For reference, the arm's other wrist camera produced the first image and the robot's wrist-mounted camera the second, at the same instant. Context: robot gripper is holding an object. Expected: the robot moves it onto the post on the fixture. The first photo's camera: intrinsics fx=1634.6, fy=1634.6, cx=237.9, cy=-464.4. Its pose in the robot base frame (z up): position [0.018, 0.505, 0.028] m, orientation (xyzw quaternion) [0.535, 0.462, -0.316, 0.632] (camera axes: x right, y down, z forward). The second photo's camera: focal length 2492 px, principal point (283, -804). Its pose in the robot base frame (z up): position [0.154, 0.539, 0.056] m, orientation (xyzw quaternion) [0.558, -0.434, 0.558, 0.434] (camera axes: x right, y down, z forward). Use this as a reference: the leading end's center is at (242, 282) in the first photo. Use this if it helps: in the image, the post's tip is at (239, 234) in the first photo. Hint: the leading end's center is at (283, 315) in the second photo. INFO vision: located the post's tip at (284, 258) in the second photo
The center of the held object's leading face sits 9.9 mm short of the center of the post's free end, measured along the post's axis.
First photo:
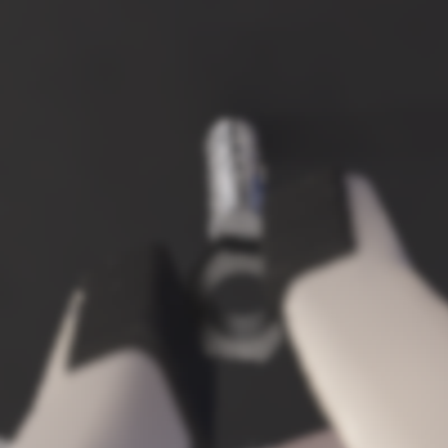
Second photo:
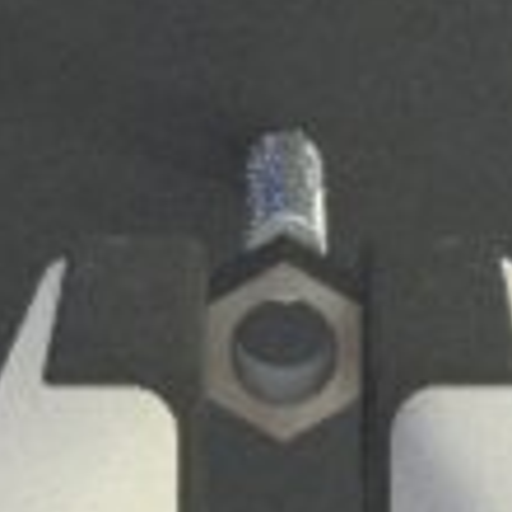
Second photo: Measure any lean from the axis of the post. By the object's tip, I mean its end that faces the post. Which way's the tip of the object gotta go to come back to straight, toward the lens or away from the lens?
Away

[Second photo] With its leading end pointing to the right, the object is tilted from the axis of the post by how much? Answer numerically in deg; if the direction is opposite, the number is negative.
0
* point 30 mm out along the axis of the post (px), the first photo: (252, 412)
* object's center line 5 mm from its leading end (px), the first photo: (242, 306)
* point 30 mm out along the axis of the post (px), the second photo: (284, 433)
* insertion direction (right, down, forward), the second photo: [0.00, 0.09, 1.00]
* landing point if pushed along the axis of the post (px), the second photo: (283, 264)
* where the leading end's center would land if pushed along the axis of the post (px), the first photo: (238, 231)
